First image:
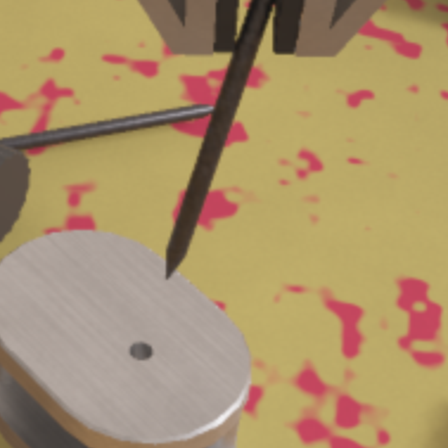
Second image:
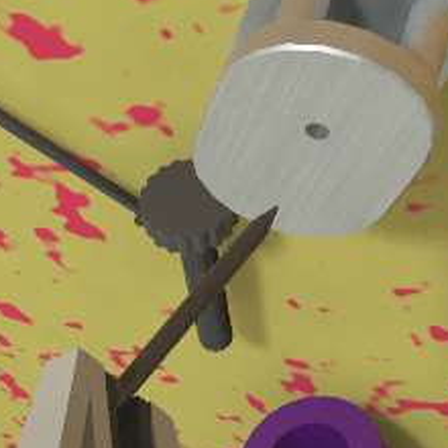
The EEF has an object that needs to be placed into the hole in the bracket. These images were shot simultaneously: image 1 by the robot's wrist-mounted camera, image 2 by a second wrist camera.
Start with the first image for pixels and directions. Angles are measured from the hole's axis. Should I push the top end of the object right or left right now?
Left
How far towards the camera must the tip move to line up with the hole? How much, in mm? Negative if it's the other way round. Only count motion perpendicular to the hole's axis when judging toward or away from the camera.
0.3
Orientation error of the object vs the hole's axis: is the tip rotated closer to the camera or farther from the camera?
Closer
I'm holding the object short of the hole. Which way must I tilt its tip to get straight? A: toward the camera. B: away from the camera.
B
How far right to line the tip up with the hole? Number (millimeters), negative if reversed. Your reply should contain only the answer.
-2.0
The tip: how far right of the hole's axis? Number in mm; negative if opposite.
2.0
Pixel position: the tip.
(166, 279)
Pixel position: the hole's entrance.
(141, 351)
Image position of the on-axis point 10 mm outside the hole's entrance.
(147, 291)
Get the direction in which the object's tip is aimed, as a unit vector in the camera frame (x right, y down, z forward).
[-0.28, 0.74, 0.61]
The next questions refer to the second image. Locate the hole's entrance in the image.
(317, 131)
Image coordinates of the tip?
(277, 206)
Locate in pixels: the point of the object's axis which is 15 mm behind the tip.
(195, 304)
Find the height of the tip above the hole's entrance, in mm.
12.0
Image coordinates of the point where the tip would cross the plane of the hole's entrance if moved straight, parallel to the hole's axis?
(307, 120)
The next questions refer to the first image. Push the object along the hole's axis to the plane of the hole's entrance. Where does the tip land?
(158, 351)
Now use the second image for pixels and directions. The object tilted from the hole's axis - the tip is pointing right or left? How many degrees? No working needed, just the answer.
17.6° right
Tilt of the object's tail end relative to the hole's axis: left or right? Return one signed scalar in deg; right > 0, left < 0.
-17.6
